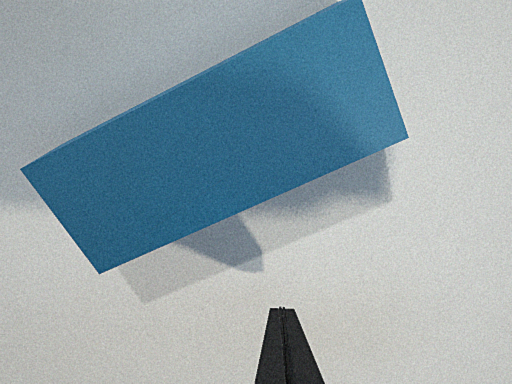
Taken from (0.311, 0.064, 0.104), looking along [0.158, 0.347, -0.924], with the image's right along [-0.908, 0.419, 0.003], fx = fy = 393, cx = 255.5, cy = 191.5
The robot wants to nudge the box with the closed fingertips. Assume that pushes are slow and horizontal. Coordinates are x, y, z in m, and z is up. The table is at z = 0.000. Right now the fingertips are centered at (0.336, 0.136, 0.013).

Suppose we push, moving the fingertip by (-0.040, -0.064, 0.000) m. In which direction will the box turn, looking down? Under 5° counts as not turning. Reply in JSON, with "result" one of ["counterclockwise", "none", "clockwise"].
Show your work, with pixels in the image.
The push goes from (281, 315) to (333, 34).
In the image, it goes mostly up.
The center of mass is at (216, 140).
The push's line passes right of the center of mass.
Pushing up, right of the center of mass, turns it counterclockwise.
Answer: {"result": "counterclockwise"}
